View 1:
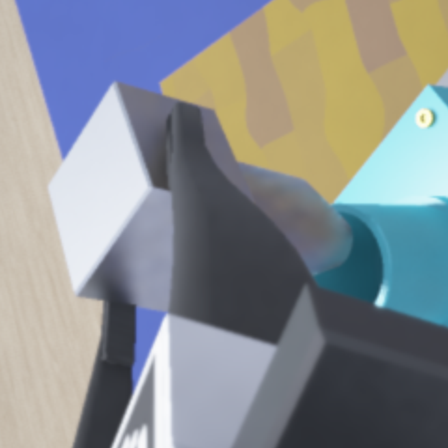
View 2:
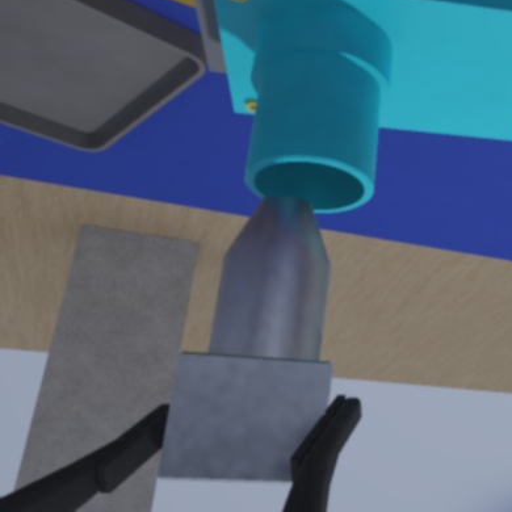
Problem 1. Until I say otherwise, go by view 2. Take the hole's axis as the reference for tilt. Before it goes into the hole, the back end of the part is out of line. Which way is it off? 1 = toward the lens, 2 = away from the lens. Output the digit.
2
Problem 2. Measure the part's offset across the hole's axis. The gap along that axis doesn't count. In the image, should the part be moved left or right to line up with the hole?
Right
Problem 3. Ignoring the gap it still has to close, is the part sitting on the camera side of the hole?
No
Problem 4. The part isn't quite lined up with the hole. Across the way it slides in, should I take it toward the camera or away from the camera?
toward
